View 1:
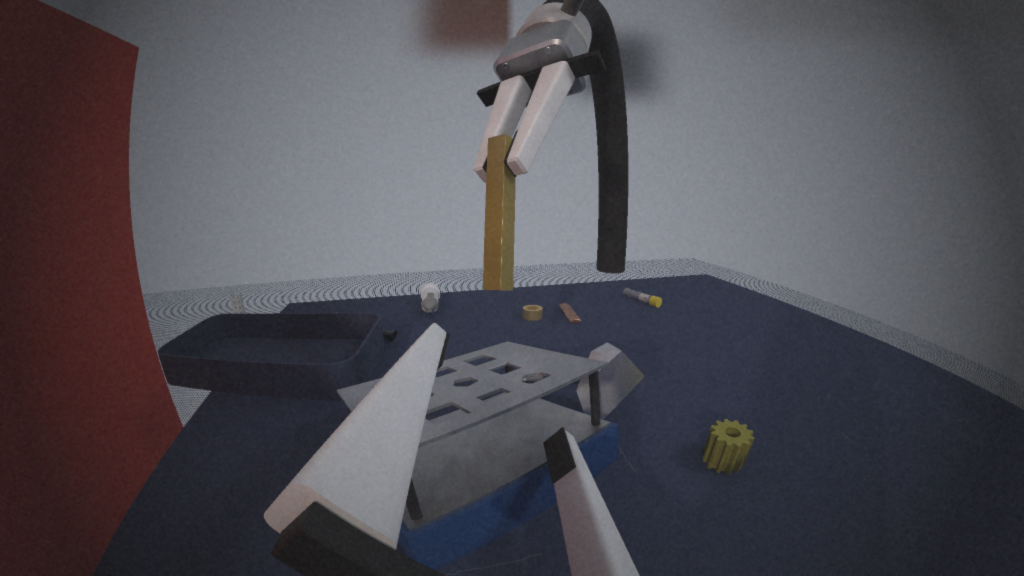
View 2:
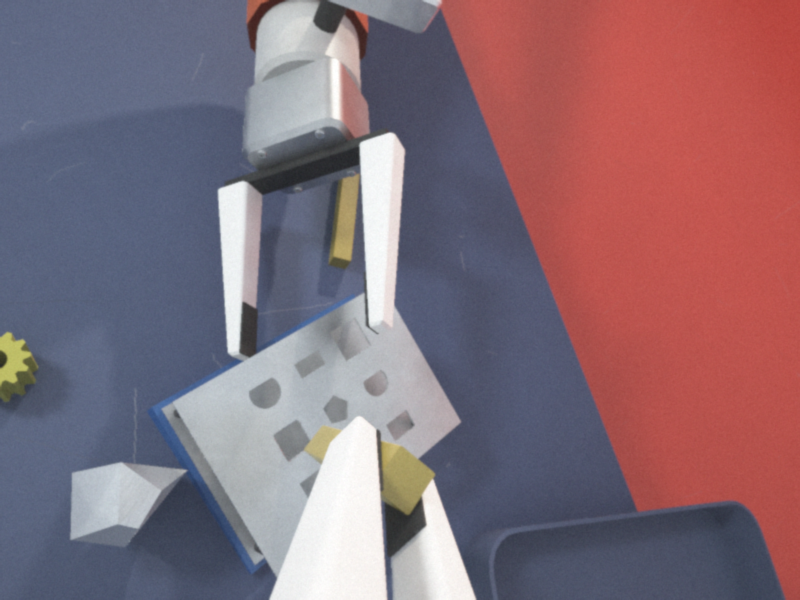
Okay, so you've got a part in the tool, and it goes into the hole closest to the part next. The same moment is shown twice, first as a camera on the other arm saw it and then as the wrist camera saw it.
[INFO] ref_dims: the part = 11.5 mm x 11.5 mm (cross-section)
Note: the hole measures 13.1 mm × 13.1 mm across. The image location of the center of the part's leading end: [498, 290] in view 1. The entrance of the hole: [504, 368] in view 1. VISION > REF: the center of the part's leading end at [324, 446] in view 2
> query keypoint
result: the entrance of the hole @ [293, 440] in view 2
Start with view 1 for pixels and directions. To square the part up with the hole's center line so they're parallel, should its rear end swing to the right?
no
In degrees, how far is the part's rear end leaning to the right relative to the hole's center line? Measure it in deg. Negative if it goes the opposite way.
+8
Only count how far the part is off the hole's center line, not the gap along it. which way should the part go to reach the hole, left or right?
left
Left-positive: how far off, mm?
-1.5 mm
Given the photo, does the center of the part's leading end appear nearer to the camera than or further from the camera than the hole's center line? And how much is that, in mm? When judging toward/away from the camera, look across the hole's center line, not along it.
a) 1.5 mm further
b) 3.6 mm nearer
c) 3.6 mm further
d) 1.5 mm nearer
c
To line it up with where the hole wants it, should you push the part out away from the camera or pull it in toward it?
Pull in
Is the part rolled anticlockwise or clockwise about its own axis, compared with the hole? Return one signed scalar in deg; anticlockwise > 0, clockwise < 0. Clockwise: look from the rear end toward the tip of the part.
+20
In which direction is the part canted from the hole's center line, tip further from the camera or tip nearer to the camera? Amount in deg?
7° nearer
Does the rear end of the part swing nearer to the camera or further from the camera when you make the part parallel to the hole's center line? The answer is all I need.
nearer
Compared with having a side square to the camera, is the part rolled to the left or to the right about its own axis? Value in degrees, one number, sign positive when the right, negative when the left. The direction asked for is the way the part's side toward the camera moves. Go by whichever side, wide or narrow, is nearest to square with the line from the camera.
-35
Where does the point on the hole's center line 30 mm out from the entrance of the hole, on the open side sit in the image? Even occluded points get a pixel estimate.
[497, 312]
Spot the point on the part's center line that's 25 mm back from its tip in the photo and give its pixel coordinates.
[499, 241]
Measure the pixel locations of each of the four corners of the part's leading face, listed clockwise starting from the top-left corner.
[482, 289], [501, 290], [513, 290], [495, 290]
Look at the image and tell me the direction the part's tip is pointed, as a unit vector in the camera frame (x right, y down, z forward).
[-0.02, 1.00, -0.01]
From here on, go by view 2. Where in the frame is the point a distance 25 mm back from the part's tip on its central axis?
[342, 454]
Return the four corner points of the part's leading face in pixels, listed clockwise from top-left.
[322, 424], [345, 443], [326, 469], [303, 450]
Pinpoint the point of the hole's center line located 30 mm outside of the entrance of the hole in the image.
[318, 437]
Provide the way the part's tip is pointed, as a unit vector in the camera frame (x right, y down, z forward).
[-0.36, 0.15, 0.92]
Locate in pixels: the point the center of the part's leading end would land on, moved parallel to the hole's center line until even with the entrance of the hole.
[289, 448]
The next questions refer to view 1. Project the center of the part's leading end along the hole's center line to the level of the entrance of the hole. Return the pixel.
[507, 365]
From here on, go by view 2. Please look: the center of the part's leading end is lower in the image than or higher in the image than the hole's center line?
lower
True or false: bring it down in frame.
False
